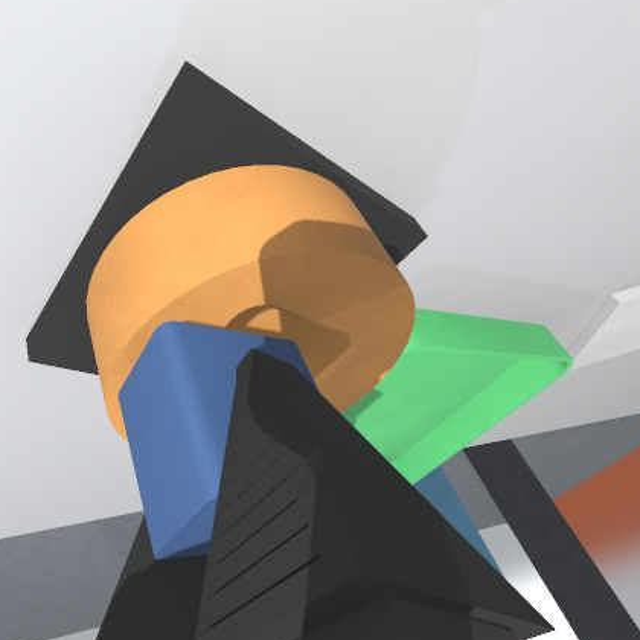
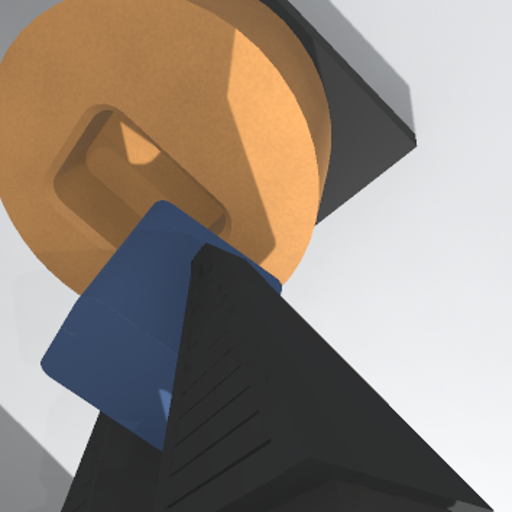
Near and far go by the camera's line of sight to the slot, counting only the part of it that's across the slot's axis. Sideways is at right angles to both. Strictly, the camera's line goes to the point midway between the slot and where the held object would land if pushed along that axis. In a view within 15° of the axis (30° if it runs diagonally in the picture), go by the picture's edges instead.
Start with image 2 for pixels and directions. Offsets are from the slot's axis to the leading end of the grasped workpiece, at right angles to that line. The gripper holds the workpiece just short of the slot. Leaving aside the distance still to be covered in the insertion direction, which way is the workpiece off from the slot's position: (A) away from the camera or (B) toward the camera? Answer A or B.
A

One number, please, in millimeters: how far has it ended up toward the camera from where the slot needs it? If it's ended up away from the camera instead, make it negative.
-2.5 mm

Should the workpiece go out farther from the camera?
No

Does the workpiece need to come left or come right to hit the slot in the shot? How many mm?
Left, 23.0 mm

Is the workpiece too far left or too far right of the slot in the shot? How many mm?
Right, 23.0 mm

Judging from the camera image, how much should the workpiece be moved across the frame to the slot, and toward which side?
23.0 mm toward the left

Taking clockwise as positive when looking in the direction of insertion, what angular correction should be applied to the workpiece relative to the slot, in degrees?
8°

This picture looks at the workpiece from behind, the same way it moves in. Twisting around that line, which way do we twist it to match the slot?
Clockwise.
